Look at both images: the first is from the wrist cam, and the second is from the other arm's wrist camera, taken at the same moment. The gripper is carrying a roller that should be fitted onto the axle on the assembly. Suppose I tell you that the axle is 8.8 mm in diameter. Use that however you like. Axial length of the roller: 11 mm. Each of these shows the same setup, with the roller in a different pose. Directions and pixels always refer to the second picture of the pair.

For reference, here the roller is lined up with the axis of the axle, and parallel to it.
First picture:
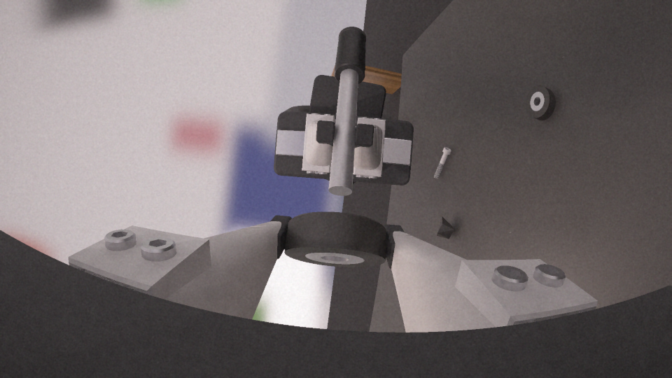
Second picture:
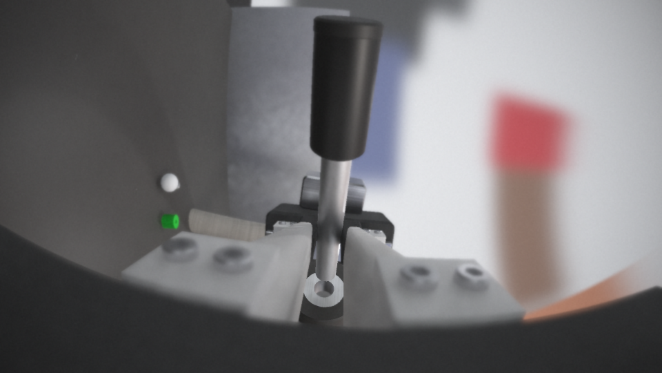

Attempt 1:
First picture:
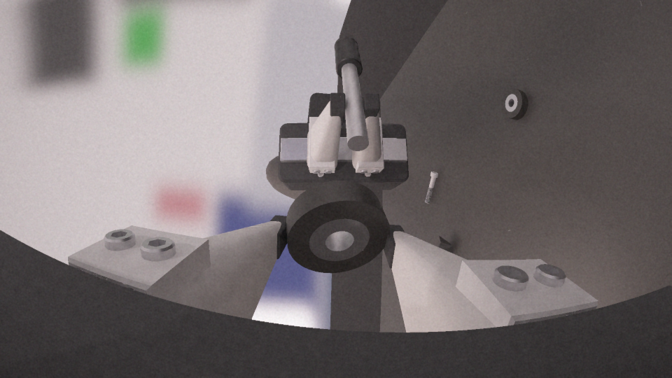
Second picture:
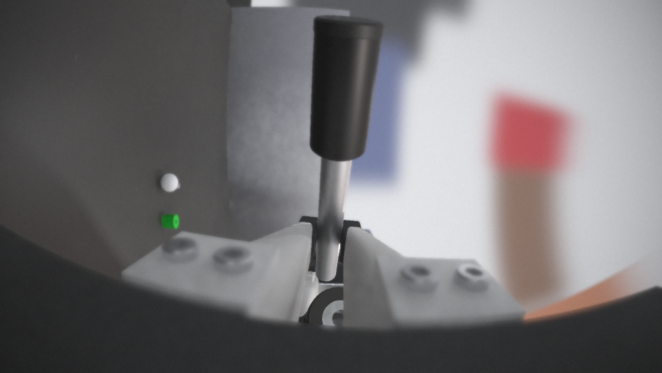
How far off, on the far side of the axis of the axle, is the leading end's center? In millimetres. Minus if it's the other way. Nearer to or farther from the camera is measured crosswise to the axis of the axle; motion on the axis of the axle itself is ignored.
-7.0

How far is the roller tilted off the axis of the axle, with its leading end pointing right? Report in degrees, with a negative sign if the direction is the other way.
9

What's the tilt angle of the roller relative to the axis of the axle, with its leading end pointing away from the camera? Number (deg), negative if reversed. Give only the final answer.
-16
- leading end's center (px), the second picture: x=341, y=318
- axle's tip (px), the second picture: x=325, y=272
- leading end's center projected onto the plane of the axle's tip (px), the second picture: x=348, y=290

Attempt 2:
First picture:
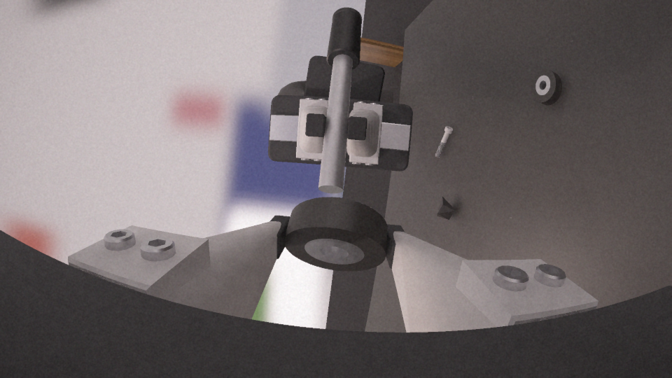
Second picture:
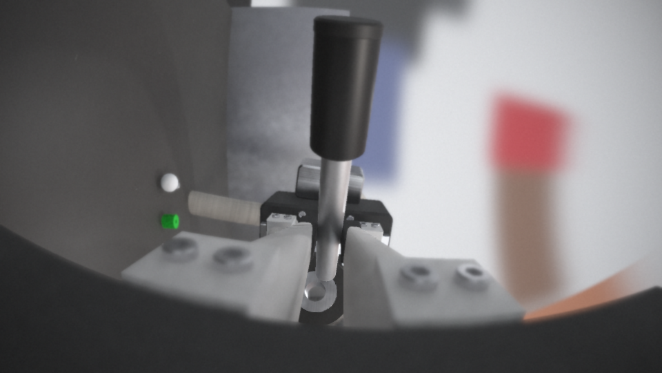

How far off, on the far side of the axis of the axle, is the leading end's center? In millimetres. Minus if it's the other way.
-3.4

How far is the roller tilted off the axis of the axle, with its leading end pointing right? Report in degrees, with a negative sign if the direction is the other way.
-4

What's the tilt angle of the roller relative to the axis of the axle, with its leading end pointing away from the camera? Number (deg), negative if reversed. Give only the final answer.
-18
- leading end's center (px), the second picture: x=315, y=291
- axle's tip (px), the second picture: x=325, y=272
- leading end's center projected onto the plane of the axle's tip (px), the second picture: x=315, y=278

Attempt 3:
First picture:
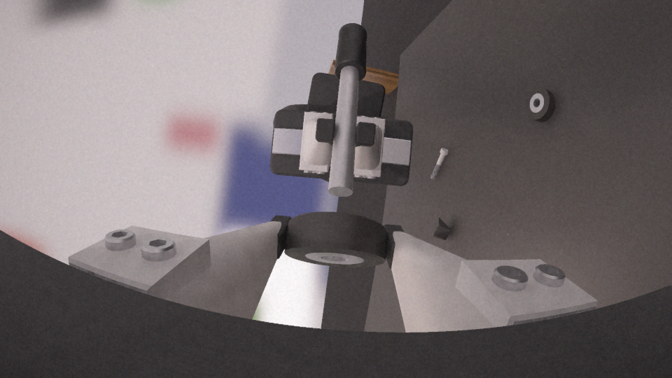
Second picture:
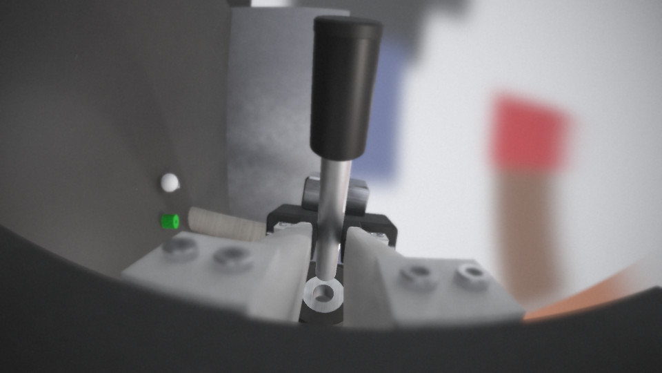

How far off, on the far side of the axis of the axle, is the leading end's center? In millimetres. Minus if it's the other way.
-3.6

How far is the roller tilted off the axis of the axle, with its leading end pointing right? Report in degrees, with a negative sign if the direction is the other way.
0

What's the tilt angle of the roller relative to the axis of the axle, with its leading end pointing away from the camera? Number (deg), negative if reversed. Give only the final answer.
0
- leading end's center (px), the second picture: x=323, y=293
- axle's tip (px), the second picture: x=325, y=272
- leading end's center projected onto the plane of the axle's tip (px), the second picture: x=324, y=279
